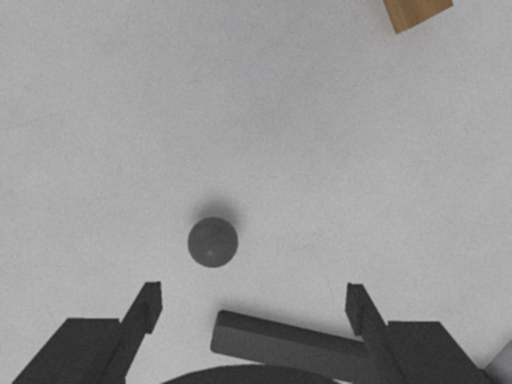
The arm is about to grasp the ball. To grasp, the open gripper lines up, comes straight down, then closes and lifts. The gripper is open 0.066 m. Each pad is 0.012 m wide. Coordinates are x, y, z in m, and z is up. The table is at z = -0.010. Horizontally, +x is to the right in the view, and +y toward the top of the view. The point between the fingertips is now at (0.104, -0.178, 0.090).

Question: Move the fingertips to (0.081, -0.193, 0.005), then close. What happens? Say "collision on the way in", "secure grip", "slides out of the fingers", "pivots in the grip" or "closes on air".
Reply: secure grip
